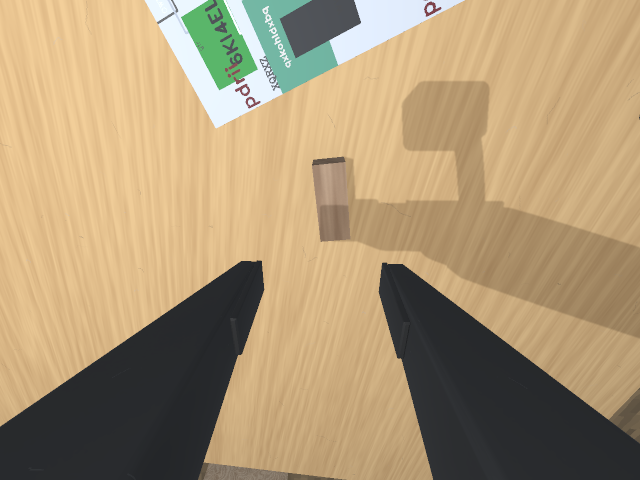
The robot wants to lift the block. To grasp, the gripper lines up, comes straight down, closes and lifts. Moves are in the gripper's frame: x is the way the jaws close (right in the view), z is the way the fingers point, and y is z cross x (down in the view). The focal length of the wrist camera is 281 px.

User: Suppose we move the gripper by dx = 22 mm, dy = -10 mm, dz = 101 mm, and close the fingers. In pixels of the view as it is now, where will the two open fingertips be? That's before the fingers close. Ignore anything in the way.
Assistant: (323, 184) and (387, 185)

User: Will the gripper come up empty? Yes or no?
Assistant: Yes
